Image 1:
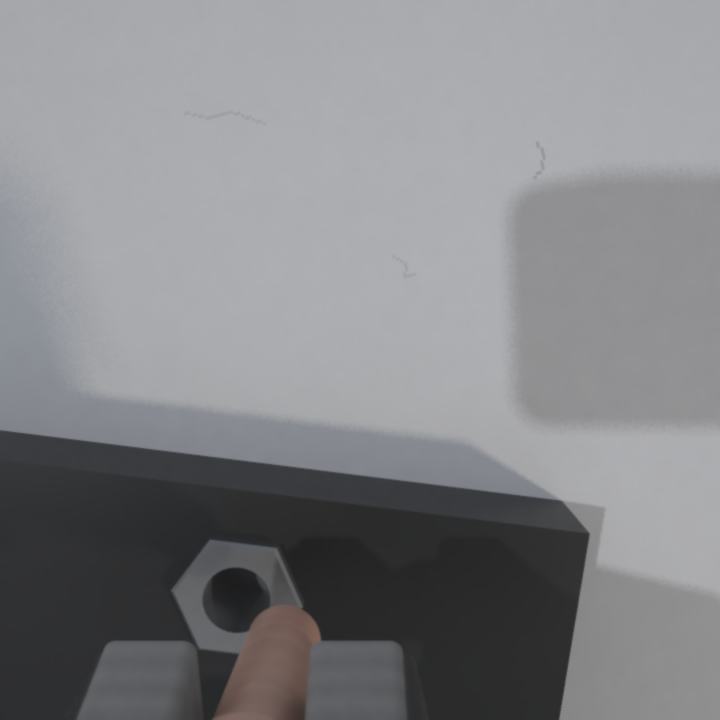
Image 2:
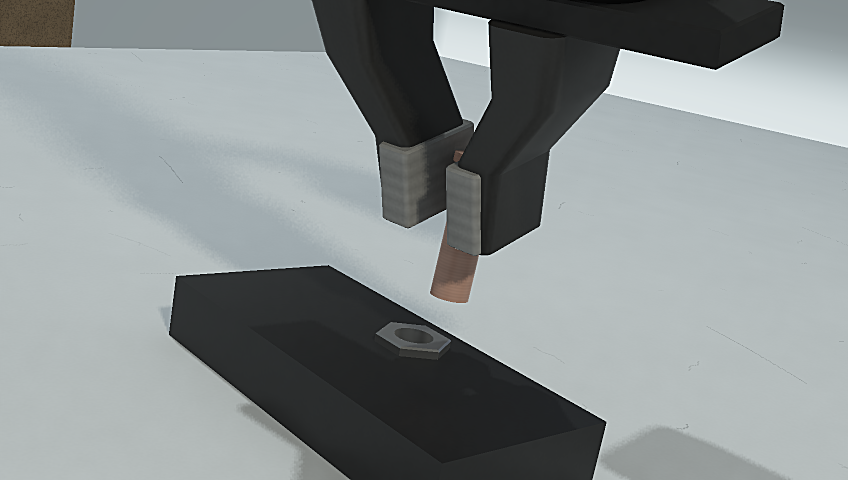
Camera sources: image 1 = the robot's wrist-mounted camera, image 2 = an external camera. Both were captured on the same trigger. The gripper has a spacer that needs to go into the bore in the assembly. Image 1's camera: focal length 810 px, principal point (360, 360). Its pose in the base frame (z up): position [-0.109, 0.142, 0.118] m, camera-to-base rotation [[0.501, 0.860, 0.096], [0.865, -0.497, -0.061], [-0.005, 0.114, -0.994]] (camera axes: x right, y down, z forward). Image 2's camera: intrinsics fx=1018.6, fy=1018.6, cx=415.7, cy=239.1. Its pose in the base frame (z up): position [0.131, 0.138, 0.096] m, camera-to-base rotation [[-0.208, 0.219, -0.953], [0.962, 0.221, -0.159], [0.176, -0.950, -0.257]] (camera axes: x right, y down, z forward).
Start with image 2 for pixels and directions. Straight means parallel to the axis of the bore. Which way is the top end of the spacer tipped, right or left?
It's tipped right.
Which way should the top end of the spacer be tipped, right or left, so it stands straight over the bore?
It should be tipped left.
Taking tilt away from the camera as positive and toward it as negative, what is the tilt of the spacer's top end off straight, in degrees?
+4°
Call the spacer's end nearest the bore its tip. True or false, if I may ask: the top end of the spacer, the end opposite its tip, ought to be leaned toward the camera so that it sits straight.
True
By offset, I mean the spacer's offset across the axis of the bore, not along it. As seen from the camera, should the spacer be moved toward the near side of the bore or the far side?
far
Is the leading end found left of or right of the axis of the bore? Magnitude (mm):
Right, 5.9 mm
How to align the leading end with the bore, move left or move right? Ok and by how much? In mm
Left, 5.9 mm
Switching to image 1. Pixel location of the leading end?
(284, 641)
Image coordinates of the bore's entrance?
(236, 600)
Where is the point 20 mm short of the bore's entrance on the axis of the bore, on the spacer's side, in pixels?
(206, 677)
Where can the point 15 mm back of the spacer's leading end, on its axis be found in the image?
(267, 701)
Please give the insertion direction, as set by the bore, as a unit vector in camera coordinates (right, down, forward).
[0.00, -0.11, 0.99]
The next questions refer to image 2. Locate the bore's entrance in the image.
(413, 335)
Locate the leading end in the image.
(449, 296)
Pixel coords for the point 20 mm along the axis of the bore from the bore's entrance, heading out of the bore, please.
(430, 250)
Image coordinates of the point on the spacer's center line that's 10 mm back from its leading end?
(459, 252)
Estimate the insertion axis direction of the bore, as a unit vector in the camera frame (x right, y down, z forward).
[-0.18, 0.95, 0.26]
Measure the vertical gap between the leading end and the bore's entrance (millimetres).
11.9 mm
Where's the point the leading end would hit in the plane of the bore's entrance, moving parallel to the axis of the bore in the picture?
(439, 347)
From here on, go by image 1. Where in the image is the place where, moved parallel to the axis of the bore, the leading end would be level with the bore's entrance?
(293, 599)
